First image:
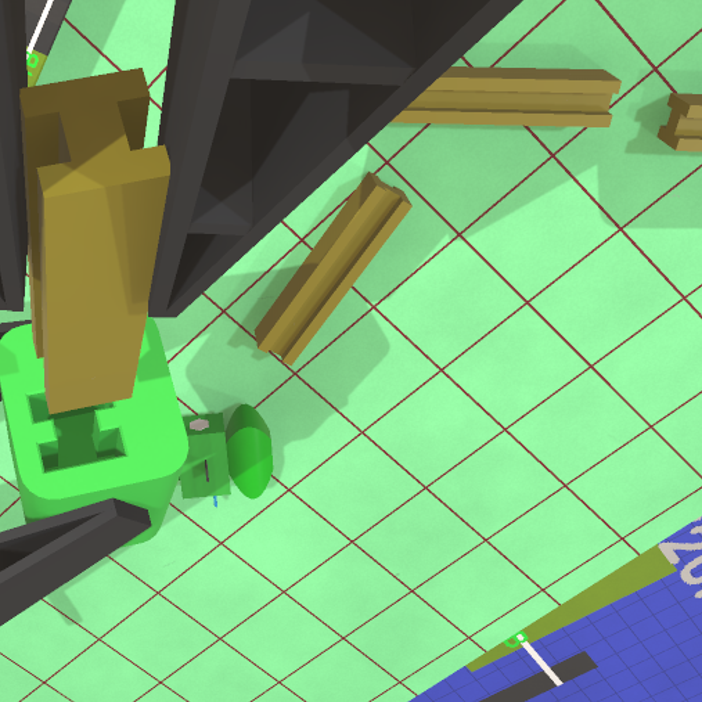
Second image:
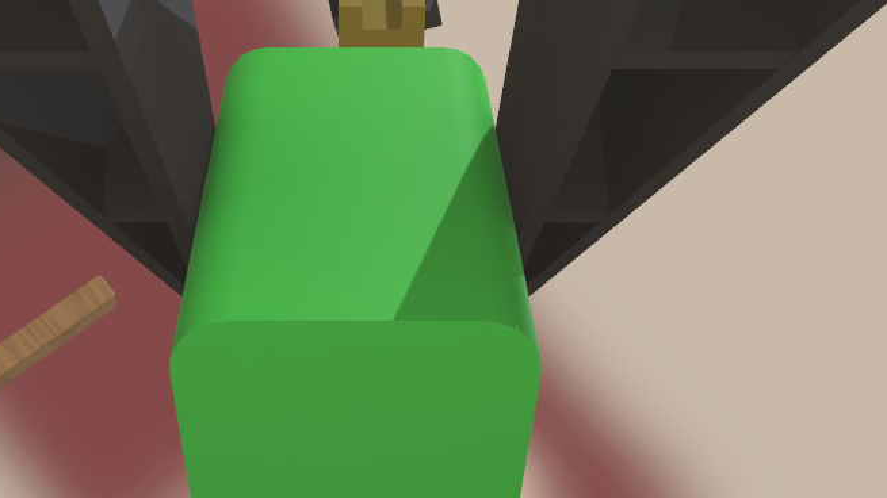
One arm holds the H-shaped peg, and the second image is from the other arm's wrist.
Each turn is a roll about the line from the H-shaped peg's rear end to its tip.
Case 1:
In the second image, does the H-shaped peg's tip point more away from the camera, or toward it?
toward

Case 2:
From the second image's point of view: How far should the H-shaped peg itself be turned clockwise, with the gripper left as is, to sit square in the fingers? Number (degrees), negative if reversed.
-15

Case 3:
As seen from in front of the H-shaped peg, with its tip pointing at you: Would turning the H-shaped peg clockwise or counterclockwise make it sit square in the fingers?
counterclockwise
